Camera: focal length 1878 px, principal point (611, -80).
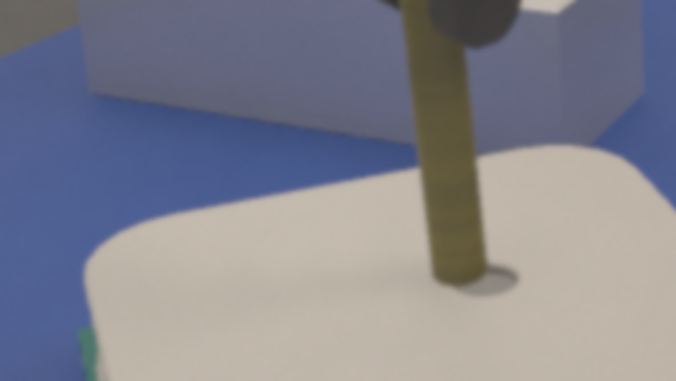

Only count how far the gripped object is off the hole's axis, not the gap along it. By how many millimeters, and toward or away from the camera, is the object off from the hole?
1.9 mm away from the camera.
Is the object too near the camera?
No
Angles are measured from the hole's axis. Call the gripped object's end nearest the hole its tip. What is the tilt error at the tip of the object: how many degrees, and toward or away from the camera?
8° away from the camera
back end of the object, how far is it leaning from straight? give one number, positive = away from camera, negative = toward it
-8°
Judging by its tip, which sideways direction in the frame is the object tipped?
Right
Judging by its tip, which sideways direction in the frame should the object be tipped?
Left
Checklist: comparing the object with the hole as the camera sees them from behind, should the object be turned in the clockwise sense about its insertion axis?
Yes
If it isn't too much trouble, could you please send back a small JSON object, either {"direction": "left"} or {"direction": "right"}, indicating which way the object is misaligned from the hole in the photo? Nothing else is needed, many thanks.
{"direction": "left"}
